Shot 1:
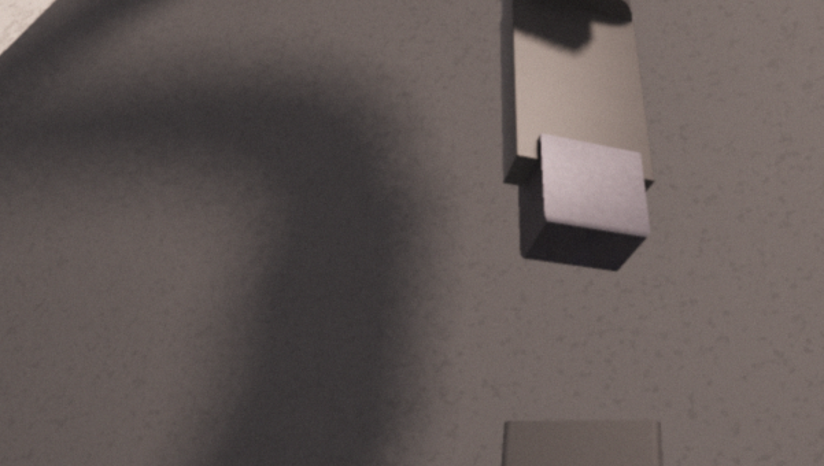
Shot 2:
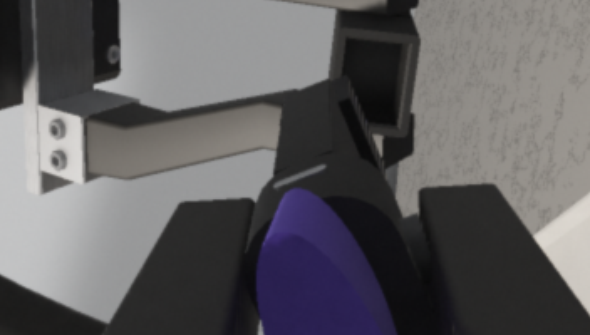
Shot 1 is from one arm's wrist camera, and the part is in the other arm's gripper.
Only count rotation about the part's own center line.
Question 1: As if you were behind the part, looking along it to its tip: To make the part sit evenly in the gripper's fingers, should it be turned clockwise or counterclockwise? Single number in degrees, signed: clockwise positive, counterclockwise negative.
+18
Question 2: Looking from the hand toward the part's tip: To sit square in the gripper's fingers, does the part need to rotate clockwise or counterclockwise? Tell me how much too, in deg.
clockwise, 18°
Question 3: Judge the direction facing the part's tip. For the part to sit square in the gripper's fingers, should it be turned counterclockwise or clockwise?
counterclockwise
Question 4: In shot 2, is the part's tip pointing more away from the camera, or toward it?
away
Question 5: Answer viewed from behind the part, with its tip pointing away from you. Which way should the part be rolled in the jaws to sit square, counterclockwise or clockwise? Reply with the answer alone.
clockwise
